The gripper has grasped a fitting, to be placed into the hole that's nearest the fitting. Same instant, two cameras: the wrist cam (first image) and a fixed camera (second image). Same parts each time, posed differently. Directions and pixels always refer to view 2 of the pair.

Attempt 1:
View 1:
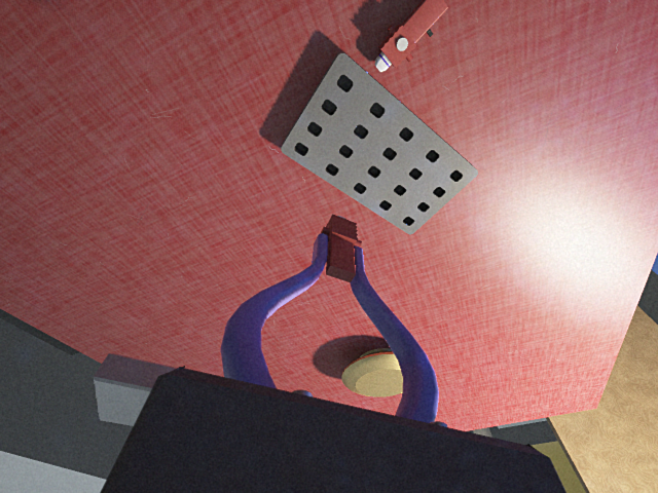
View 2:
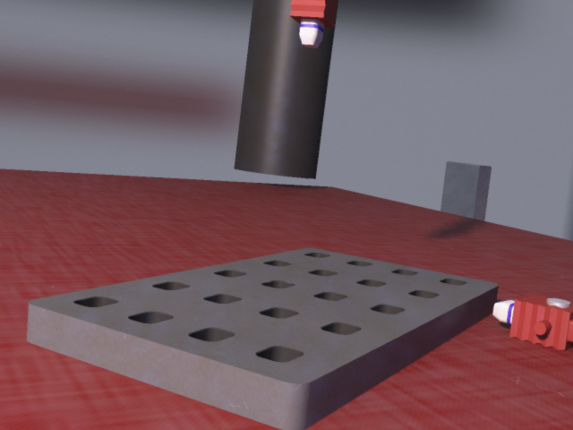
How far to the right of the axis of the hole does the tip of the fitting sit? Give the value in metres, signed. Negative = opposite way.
0.0032

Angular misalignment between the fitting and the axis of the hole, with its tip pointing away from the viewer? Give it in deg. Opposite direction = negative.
-3.2

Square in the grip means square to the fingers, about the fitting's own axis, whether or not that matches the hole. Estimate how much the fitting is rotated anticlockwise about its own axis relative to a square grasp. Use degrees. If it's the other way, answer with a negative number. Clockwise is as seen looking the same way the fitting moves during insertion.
0.0

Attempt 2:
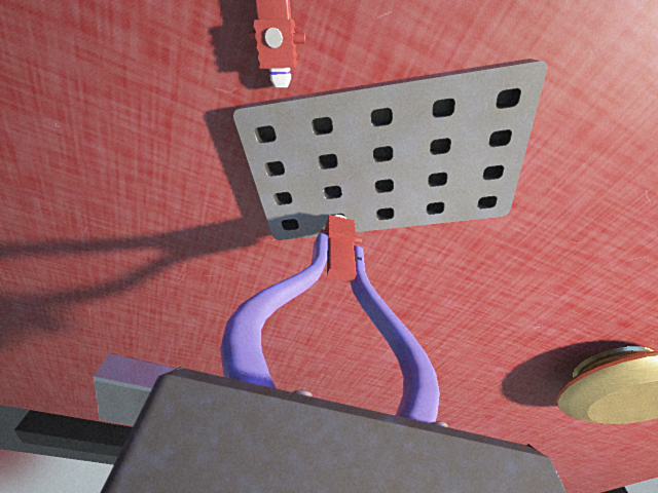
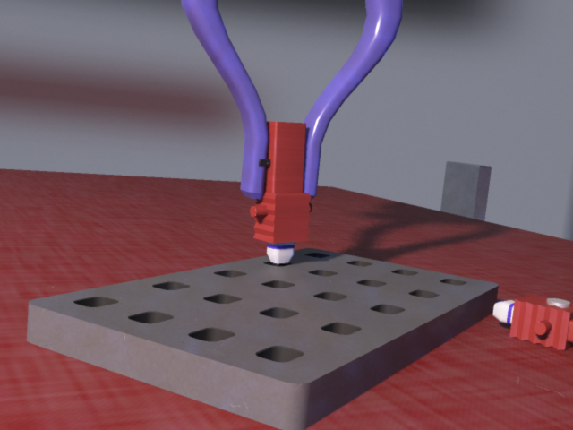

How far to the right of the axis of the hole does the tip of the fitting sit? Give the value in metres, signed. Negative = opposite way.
0.0006

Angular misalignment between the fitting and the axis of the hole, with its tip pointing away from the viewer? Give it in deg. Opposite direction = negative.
-0.3

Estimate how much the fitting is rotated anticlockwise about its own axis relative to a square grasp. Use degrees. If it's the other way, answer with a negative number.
9.1

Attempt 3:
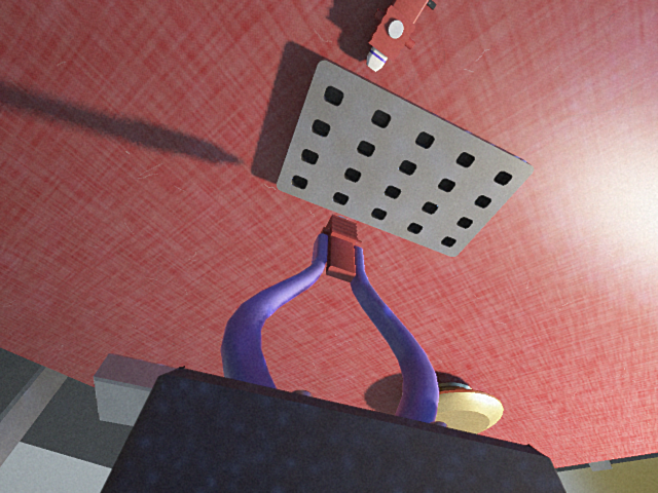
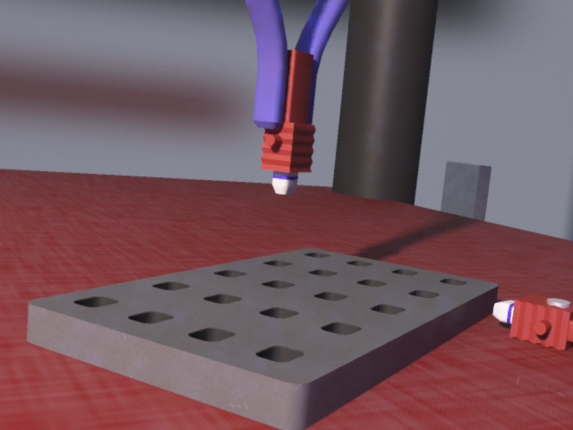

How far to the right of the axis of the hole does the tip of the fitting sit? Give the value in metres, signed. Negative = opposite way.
-0.0003

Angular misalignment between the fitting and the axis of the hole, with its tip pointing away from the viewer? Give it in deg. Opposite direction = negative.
0.0

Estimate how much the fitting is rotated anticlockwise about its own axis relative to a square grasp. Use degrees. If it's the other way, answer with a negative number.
0.0

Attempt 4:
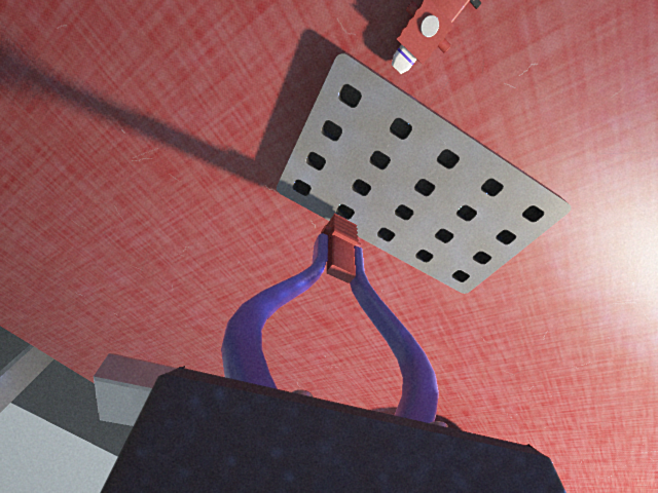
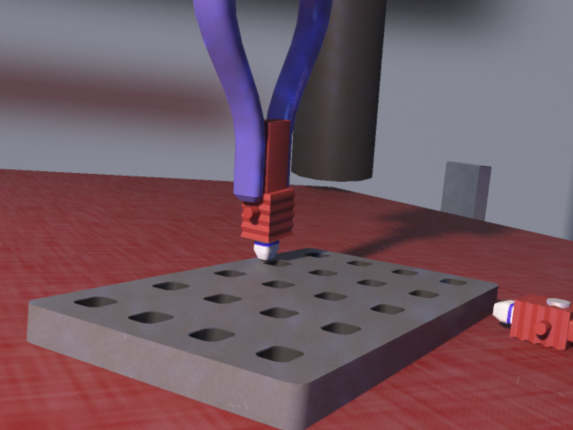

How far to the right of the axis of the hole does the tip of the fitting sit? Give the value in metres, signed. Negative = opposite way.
-0.0039

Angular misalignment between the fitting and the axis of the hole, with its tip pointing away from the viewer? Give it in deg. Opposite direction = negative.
6.6

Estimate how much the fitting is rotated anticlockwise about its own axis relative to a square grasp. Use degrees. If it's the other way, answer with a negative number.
-7.3
